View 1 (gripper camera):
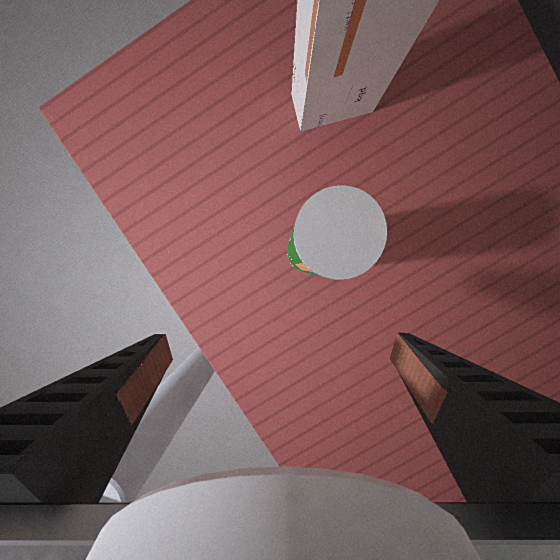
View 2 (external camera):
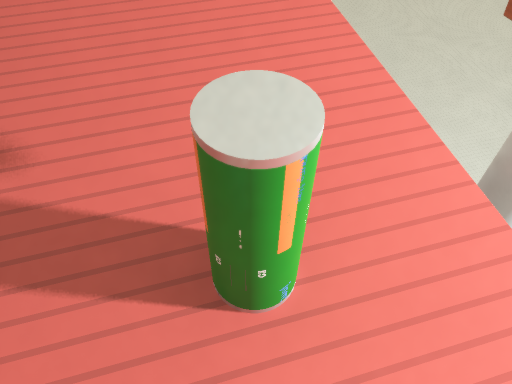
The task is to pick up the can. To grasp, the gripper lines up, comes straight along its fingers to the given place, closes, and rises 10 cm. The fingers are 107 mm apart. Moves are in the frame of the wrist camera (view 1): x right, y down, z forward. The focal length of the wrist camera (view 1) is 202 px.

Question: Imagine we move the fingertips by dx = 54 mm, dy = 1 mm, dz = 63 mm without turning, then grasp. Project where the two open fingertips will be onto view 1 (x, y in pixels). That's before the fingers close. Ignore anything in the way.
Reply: [280, 322] and [416, 321]

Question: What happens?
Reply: The fingers miss it, and close on air.

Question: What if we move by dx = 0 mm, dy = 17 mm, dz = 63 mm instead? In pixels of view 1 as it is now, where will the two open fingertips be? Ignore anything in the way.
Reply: [213, 341] and [348, 341]

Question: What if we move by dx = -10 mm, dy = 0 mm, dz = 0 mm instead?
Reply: [149, 347] and [372, 346]

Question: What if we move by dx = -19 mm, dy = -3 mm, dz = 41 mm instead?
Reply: [173, 322] and [331, 321]
